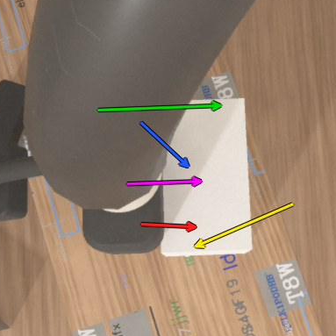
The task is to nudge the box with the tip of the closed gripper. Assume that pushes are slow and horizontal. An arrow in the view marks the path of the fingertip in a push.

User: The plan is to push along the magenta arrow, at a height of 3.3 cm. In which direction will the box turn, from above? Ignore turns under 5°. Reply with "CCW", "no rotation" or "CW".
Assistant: no rotation
